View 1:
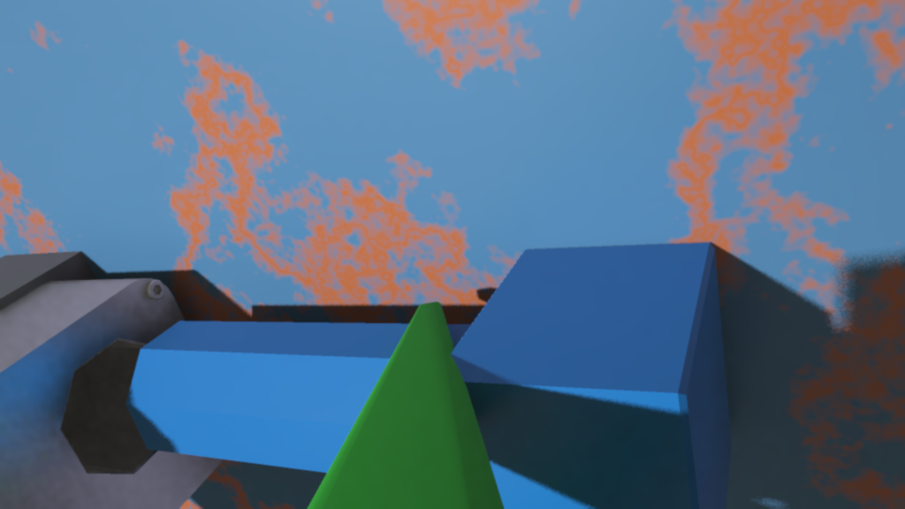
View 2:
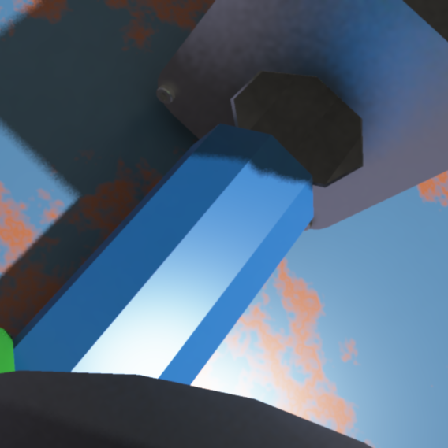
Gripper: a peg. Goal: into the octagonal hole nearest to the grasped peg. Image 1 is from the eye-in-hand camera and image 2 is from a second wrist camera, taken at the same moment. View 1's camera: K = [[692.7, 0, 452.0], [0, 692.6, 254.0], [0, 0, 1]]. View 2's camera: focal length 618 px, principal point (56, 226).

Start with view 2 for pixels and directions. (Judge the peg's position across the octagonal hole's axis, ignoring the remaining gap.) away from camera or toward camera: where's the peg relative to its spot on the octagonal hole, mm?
away from camera, 9 mm
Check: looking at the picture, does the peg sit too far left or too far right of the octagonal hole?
Too far left
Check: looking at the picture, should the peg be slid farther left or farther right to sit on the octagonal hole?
Farther right
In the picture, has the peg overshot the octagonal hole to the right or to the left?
It has overshot to the left.
